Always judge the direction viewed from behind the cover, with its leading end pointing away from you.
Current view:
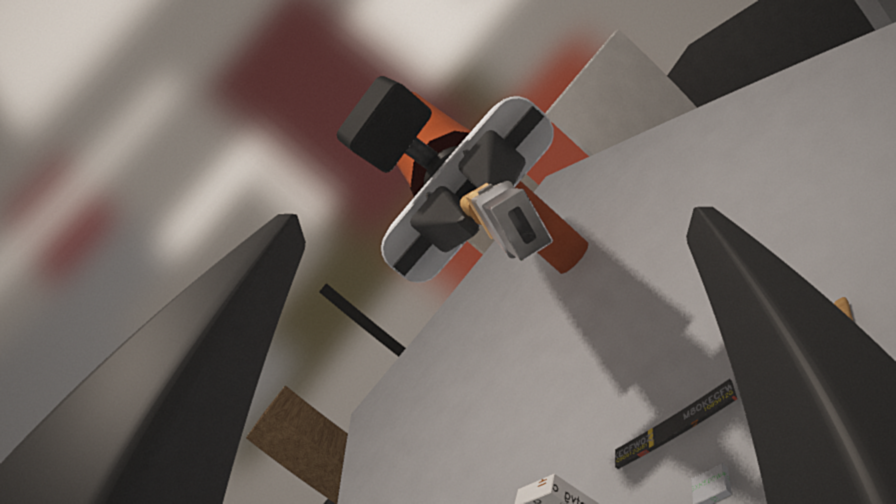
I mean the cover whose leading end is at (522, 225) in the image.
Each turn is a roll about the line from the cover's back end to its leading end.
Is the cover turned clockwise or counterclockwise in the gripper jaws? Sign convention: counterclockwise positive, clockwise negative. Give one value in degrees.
17.9

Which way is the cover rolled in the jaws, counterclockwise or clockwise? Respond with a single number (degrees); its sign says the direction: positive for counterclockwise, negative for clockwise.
17.9
